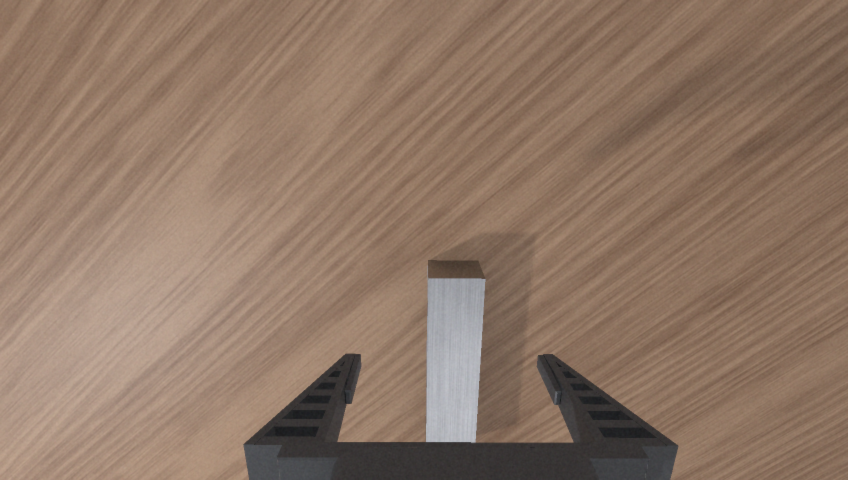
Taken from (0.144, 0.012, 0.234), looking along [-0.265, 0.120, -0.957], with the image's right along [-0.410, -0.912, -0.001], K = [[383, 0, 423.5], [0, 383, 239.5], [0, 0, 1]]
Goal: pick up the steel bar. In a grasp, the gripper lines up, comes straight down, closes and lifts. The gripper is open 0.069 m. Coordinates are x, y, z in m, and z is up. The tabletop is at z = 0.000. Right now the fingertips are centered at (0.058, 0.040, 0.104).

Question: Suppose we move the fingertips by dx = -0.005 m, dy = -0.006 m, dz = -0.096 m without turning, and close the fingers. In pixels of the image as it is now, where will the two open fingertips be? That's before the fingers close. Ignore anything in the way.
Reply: (396, 273) and (505, 274)

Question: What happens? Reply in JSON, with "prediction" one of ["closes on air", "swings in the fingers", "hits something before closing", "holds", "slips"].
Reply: {"prediction": "swings in the fingers"}
